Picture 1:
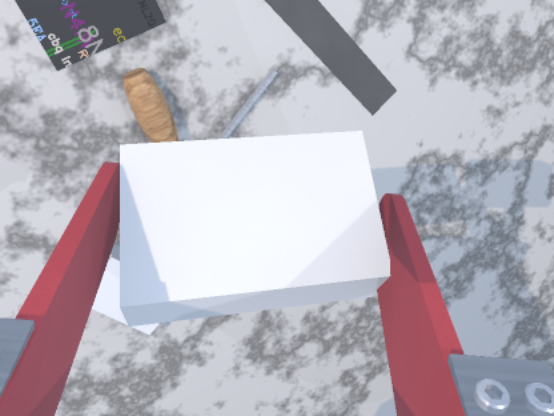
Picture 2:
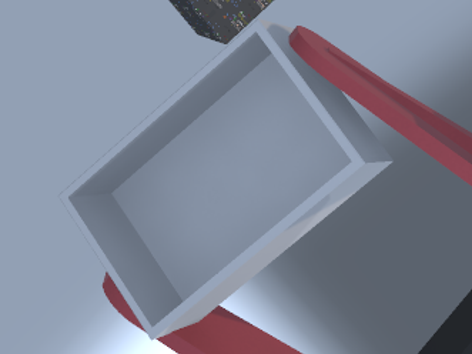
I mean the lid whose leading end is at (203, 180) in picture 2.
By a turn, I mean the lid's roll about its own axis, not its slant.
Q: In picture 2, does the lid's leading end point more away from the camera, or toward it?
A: toward

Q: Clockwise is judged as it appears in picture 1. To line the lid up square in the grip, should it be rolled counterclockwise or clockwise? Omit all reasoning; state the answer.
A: clockwise

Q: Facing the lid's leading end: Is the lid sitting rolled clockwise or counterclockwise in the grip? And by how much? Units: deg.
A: clockwise, 12 degrees
